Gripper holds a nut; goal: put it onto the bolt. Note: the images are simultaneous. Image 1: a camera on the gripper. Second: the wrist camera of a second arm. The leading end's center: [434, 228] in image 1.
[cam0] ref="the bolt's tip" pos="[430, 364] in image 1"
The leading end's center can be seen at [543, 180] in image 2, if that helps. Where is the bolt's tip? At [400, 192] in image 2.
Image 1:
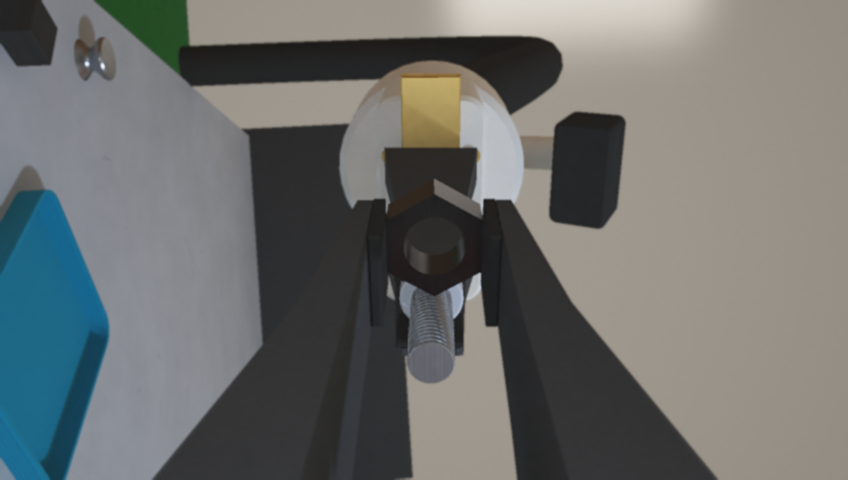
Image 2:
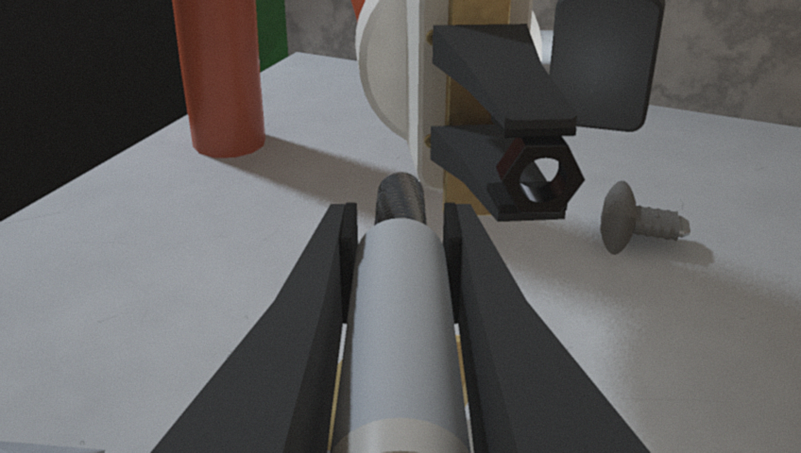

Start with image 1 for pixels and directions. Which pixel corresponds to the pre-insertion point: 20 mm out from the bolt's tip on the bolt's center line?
[430, 425]
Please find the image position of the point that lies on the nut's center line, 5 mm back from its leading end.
[434, 238]
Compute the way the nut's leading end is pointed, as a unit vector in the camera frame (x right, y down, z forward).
[0.01, -0.38, 0.92]
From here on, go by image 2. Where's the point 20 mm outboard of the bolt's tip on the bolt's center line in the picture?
[400, 160]
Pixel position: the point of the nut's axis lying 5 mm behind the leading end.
[538, 172]
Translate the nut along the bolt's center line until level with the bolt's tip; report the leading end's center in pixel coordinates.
[548, 189]
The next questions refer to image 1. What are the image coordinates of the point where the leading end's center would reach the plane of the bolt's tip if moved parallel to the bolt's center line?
[434, 218]
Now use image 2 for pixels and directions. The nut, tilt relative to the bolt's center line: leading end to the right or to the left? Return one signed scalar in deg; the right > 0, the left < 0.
+1
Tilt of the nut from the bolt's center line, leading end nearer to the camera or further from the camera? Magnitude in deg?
Further, 1°
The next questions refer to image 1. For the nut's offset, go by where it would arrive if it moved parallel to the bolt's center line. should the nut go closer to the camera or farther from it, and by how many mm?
farther from the camera, 31.2 mm
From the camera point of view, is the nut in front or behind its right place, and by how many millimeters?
In front, 31.2 mm
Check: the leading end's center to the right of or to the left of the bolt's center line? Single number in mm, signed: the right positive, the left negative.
+0.4
